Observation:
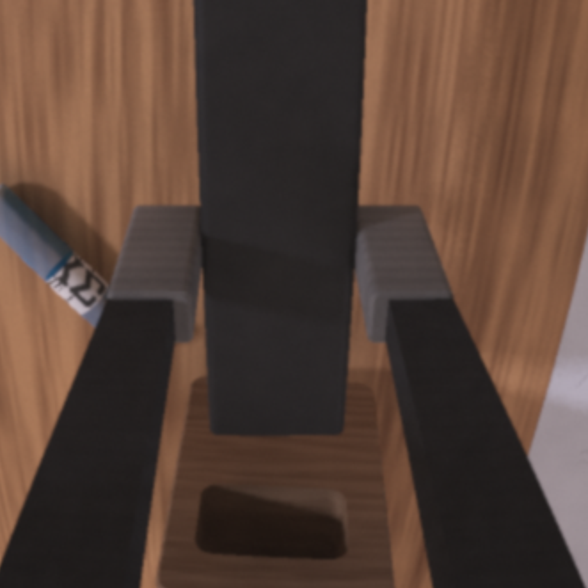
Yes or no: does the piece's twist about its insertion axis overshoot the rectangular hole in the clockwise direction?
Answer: No
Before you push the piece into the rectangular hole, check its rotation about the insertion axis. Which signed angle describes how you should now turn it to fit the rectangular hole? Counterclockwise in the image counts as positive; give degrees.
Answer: -2.2°
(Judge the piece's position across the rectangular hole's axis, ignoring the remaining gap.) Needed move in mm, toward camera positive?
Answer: 12.3 mm
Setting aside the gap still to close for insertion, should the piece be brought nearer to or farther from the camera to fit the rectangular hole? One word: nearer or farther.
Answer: nearer
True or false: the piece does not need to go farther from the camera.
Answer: True
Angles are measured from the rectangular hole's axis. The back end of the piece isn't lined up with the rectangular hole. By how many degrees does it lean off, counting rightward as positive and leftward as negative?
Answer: -1.9°
